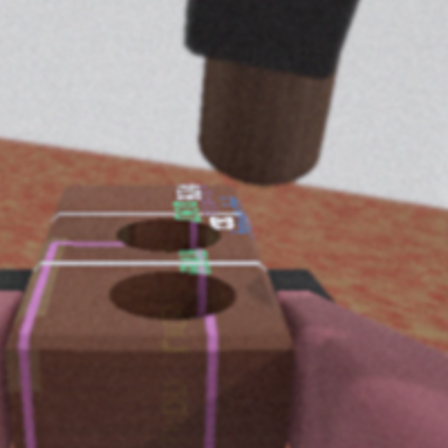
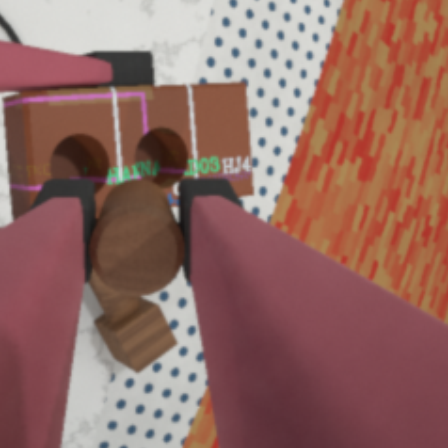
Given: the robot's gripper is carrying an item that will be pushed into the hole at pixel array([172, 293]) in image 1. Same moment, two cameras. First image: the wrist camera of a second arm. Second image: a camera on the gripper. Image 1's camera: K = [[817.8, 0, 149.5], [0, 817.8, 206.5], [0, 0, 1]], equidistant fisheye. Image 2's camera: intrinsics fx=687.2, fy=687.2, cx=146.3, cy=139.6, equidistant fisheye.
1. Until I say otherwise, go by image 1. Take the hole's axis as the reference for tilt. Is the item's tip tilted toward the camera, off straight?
No.
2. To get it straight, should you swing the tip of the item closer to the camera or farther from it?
closer
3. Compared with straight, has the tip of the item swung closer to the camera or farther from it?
farther
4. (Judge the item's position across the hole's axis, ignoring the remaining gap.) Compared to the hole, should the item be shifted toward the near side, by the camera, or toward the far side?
Toward the near side, 6.0 mm.
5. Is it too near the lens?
No
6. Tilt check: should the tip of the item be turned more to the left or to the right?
right
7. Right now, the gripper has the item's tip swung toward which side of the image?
Left
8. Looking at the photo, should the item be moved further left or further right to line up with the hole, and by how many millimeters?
Further left, 9.1 mm
